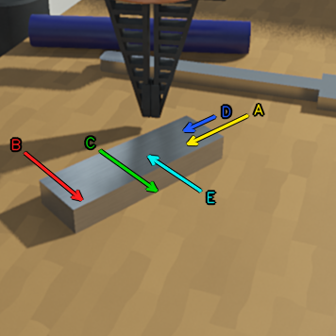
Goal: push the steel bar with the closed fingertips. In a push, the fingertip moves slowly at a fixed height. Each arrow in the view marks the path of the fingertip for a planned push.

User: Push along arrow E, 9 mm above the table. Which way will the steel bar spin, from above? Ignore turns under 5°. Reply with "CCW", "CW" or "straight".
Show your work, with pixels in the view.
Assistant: The push goes from (200, 190) to (149, 156).
In the view, it goes mostly left.
The center of mass is at (136, 168).
The push's line passes above the center of mass.
Pushing left, above the center of mass, turns it counterclockwise.
Answer: CCW
